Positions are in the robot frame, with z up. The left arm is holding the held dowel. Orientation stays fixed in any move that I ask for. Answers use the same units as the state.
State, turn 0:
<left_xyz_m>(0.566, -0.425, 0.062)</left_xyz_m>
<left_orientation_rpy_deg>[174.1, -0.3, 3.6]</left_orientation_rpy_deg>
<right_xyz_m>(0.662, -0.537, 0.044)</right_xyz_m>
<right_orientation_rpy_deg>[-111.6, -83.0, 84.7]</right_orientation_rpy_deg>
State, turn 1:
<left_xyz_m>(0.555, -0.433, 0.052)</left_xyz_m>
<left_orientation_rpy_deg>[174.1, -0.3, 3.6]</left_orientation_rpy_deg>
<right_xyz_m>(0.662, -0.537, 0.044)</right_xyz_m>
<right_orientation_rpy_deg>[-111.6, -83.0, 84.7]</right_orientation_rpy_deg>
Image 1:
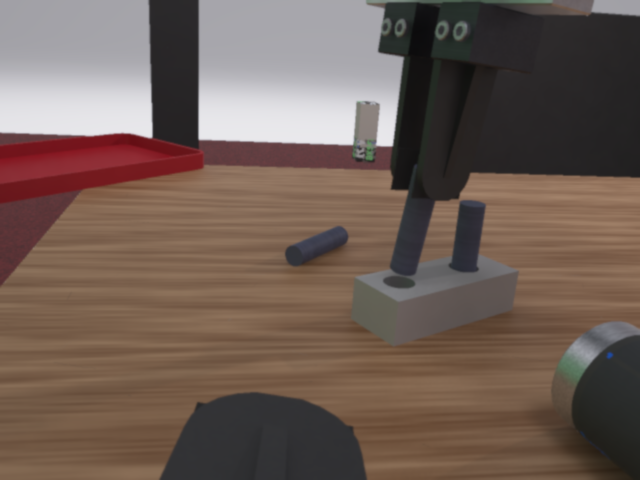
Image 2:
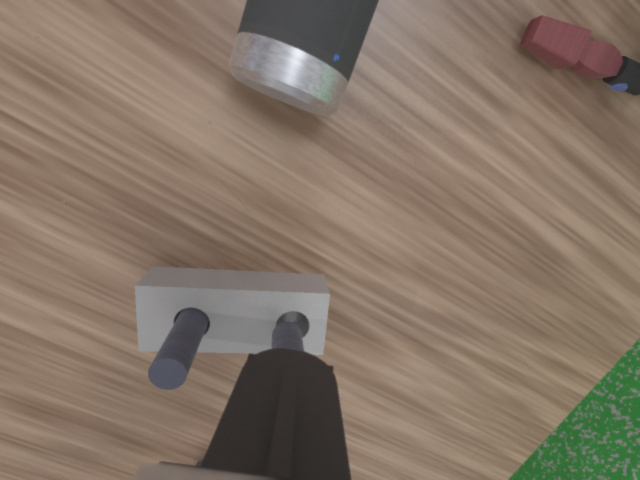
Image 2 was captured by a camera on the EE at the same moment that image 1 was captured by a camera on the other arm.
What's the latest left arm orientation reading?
[174.1, -0.3, 3.6]

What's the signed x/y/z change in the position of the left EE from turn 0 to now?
(-0.011, -0.008, -0.010)

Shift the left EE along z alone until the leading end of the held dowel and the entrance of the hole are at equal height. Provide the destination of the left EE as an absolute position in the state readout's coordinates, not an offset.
(0.555, -0.433, 0.047)
